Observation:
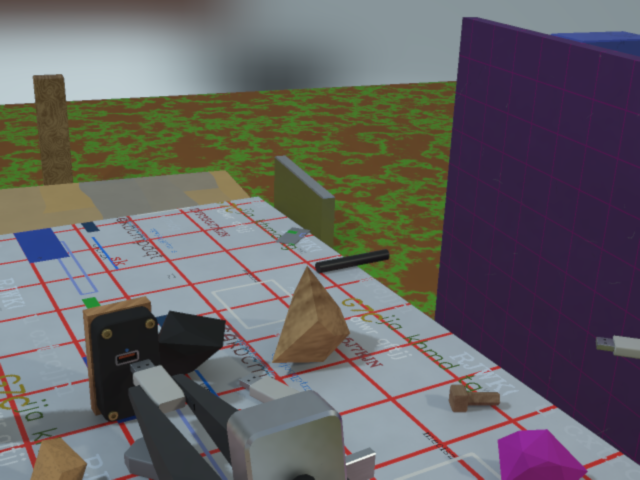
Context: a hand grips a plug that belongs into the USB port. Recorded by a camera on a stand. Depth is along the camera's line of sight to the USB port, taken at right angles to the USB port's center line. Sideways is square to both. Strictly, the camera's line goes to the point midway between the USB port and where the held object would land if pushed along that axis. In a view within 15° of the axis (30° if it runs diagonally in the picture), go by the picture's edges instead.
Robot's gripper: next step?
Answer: Tilt the plug's back end 2° toward the camera, pivoting on its tip. Move the plug 3.3 mm left and 1.8 mm toward the camera. Then push it straight in.

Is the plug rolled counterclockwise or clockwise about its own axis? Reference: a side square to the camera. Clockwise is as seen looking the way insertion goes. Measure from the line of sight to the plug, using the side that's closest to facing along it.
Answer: clockwise
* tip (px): [139, 364]
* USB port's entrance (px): [127, 357]
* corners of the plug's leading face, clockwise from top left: [129, 364], [149, 358], [149, 365], [130, 370]
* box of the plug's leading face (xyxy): [129, 358, 149, 370]
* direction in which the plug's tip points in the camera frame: [-0.54, -0.36, 0.76]
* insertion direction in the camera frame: [-0.52, -0.33, 0.78]
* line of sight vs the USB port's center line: 34°
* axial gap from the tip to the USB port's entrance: 11.0 mm
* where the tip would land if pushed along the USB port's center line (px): [133, 356]
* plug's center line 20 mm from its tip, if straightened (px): [152, 380]
